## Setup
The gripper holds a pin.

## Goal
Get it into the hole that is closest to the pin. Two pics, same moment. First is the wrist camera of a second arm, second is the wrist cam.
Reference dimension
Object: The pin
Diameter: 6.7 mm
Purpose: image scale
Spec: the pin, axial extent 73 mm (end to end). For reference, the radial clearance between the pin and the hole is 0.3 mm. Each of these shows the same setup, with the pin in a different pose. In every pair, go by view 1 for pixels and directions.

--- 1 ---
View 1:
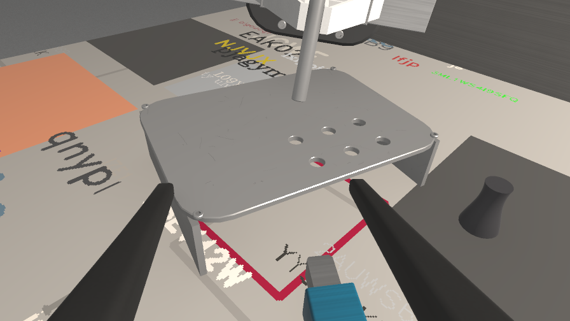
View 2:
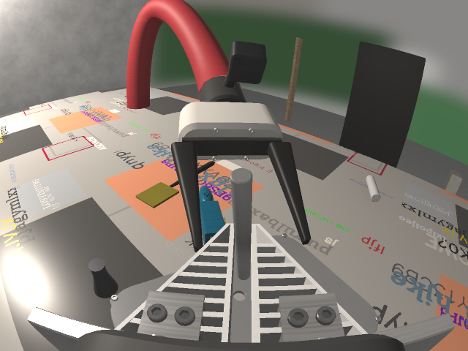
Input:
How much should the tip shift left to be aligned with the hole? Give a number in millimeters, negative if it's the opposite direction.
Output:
0.0

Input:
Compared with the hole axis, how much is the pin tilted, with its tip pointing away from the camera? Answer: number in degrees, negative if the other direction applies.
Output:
-16.0

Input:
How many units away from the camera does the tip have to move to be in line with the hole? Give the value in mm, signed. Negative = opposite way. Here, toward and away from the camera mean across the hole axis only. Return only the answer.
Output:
-1.3
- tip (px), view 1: (298, 100)
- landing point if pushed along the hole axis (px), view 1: (295, 138)
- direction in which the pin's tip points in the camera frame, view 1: [-0.17, 0.91, 0.37]

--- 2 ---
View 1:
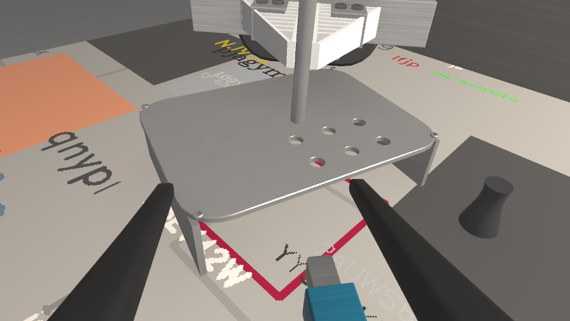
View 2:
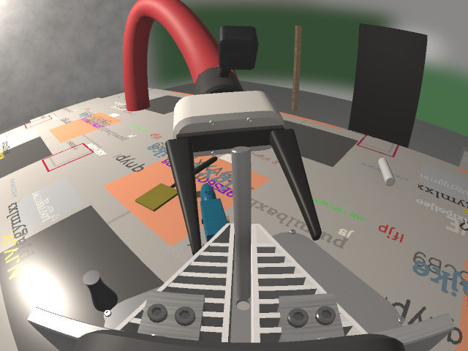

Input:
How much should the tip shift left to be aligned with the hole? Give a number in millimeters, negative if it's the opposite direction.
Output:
0.0

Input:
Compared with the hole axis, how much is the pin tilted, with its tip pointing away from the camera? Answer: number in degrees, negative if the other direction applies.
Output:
+7.1

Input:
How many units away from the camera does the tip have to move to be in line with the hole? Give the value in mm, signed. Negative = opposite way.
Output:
-1.4
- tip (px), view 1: (297, 120)
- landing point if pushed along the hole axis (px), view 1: (295, 138)
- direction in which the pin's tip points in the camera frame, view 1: [-0.05, 0.71, 0.70]

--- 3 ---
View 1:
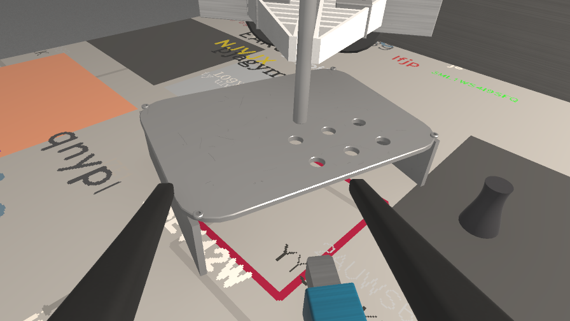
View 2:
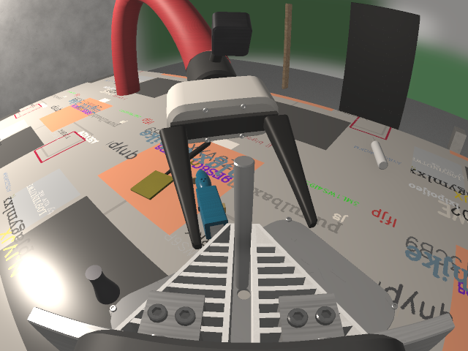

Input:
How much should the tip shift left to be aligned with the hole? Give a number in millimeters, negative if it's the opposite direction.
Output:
+1.3

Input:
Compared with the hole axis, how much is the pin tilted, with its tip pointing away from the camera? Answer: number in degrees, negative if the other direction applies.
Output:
0.0

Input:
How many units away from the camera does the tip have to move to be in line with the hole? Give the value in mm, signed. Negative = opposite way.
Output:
-0.6
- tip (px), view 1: (299, 120)
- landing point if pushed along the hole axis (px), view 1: (298, 139)
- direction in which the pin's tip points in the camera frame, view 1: [-0.04, 0.79, 0.61]

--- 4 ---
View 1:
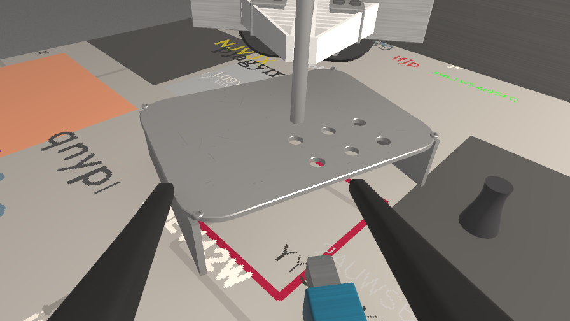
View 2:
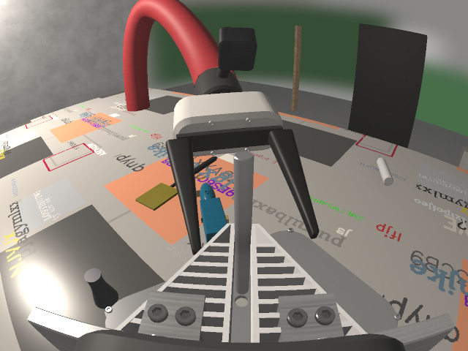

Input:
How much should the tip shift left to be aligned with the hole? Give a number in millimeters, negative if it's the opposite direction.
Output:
0.0

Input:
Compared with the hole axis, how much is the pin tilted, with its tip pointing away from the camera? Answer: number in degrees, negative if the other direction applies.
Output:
0.0

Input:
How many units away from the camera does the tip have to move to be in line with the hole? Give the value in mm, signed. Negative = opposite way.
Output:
0.0
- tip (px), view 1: (296, 120)
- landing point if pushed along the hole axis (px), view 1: (295, 140)
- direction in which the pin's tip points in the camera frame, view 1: [-0.04, 0.79, 0.61]

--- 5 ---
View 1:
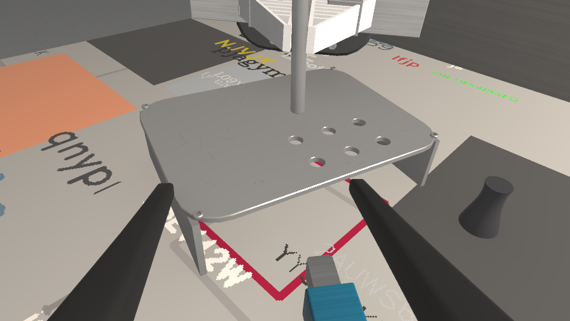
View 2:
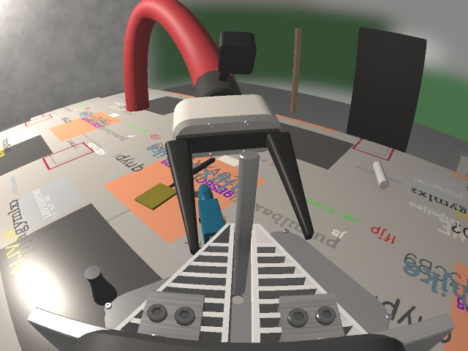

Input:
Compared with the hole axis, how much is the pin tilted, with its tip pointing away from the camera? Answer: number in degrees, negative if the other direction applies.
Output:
+0.6

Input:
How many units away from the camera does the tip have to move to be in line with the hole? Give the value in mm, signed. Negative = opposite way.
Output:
-4.1
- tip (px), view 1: (297, 110)
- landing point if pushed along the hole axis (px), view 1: (295, 135)
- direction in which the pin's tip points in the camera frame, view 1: [0.00, 0.79, 0.62]

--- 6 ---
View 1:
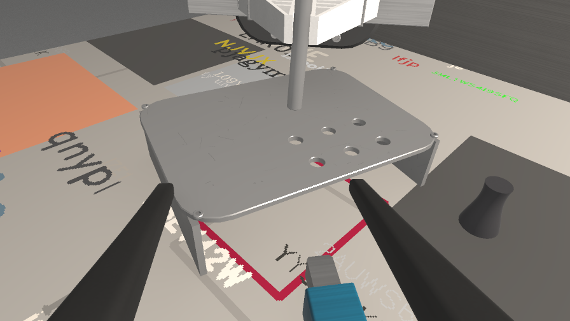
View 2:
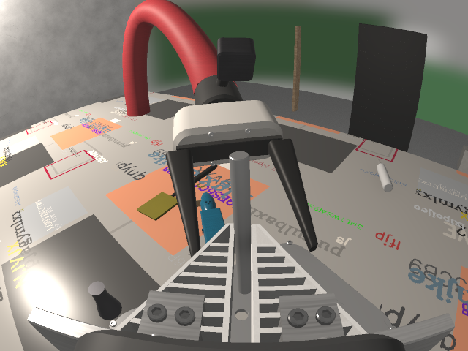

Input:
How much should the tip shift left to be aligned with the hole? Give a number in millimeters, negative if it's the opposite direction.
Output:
-1.7

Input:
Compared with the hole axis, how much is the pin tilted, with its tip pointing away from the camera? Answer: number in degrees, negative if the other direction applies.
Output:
+0.1

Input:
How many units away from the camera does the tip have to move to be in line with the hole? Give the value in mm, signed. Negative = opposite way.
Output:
+3.3
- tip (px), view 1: (294, 107)
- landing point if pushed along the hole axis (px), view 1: (292, 143)
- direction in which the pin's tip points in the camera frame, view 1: [-0.07, 0.79, 0.61]
